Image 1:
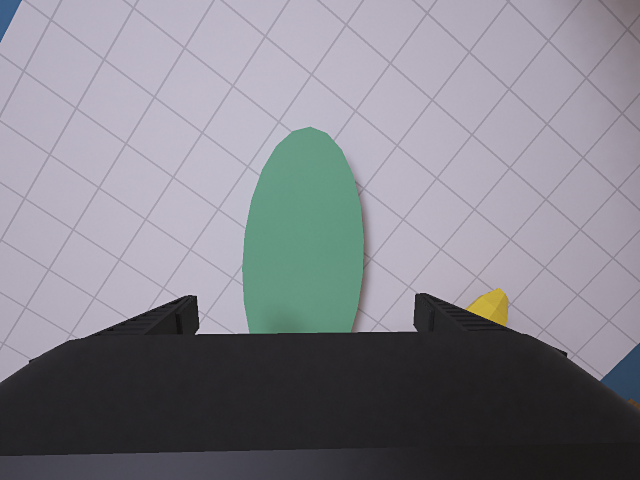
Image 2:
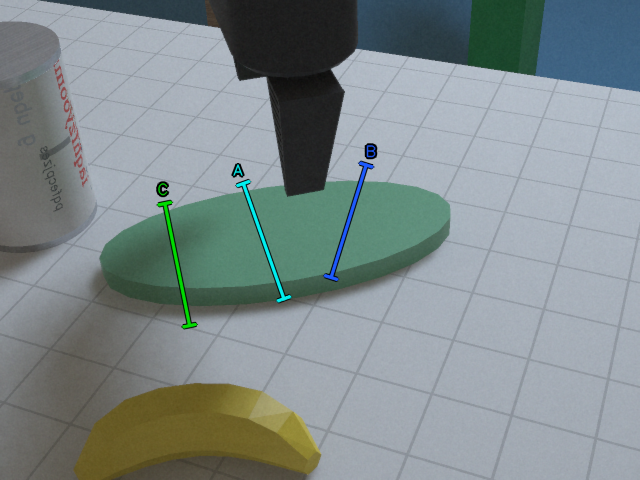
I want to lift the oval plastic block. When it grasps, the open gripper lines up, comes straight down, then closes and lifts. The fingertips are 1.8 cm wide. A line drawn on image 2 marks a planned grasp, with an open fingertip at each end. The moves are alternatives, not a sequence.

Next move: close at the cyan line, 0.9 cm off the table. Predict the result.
It's held firmly, and lifts cleanly.

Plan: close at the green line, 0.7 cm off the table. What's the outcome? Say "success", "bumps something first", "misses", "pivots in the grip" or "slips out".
success
